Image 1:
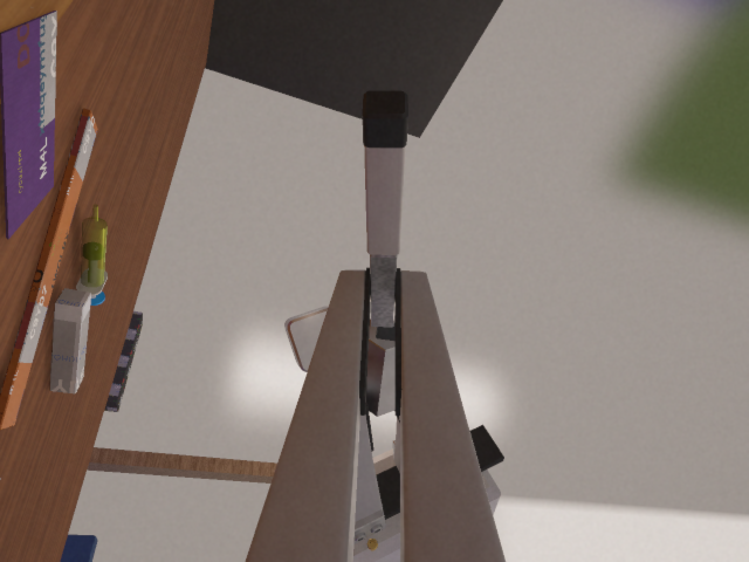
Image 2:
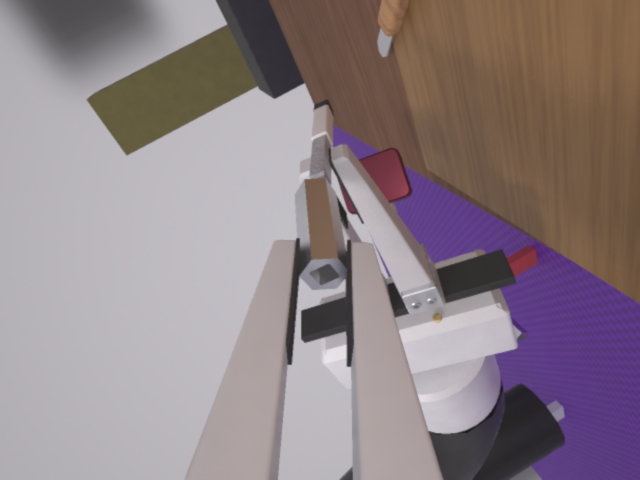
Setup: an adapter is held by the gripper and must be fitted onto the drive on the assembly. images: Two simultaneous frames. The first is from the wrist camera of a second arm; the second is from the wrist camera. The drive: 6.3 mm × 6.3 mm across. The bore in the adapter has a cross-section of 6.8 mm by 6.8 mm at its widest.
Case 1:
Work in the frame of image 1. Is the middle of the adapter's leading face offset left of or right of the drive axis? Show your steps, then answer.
Leading end at (388, 330), drive at (382, 319)
Gap along the axis ≈ 6.4 mm
Pushed straight on, it lands at (388, 319)
Its miss has a component of 5.9 px right
Scale that way ≈ 3.51 px/mm
Offset = 5.9 / 3.51 = 1.7 mm
Answer: Right
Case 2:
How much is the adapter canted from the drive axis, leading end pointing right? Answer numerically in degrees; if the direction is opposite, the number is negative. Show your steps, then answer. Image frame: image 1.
Leading end at (388, 330)
30 mm back along its center line: (381, 384)
If it were straight, that would be at (386, 376)
The difference has a component of 5.3 px left
At about 2.93 px/mm, that's 5.3 / 2.93 = 1.8 mm
Its tail end leans asin(1.8 / 30) = 3° that way, so its leading end points right
Answer: 3
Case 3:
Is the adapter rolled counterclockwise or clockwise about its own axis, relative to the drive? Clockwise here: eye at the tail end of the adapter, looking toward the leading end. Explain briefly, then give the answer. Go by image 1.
Across its leading end, its midline runs from (367, 328) to (409, 333)
Matched to the drive, that would run from (366, 329) to (409, 331)
So it's rolled about 6° counterclockwise
Answer: Counterclockwise
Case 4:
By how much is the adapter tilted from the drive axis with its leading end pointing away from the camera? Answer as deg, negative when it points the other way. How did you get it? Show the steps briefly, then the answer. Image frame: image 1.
Leading end at (388, 330)
30 mm back along its center line: (381, 384)
If it were straight, that would be at (386, 376)
The difference has a component of 8.9 px toward the camera
At about 2.69 px/mm, that's 8.9 / 2.69 = 3.3 mm
Its tail end leans asin(3.3 / 30) = 6° that way, so its leading end points away from the camera
Answer: 6
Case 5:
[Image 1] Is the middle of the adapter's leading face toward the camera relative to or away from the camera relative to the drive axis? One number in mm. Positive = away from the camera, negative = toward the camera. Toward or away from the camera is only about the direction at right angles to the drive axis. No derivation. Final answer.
0.1
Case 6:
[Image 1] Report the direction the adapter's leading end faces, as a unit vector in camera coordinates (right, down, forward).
[0.06, -0.68, -0.73]
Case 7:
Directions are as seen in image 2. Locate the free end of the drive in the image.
(320, 182)
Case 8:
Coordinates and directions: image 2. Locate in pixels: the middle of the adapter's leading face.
(315, 192)
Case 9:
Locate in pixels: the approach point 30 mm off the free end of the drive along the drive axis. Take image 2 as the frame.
(317, 232)
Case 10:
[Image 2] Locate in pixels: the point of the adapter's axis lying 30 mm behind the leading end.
(322, 252)
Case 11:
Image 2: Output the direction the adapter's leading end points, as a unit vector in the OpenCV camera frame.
[-0.08, -0.68, 0.73]
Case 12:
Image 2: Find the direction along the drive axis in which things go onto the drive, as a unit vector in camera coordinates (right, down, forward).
[0.02, -0.62, 0.78]
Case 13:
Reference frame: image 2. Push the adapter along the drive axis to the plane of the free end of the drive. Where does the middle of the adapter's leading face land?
(315, 183)
